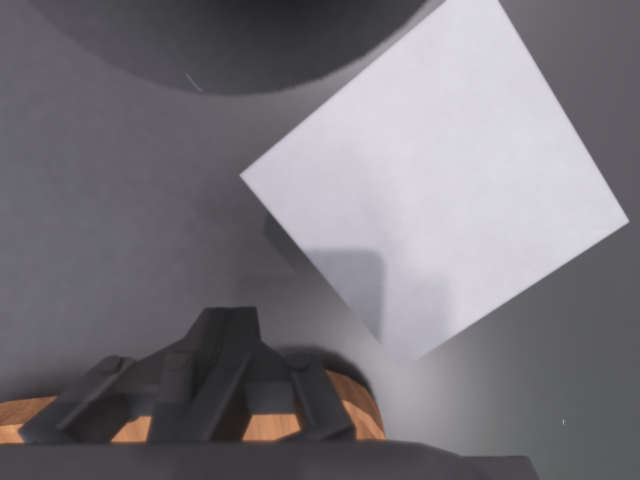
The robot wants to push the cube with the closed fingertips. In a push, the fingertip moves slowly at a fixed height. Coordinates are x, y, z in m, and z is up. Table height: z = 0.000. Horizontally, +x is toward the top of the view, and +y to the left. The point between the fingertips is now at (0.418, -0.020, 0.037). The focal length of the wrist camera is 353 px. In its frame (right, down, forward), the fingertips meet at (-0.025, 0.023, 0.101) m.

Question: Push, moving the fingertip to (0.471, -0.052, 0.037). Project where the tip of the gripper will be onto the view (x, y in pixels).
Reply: (347, 130)

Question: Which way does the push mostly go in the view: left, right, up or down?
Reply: up

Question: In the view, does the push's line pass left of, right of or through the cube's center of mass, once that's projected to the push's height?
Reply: Left of it

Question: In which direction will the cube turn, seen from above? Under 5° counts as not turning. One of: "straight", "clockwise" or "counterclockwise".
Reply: clockwise

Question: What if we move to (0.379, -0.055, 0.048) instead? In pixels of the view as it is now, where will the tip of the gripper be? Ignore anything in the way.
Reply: (354, 469)

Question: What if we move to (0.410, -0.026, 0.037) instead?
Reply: (252, 349)
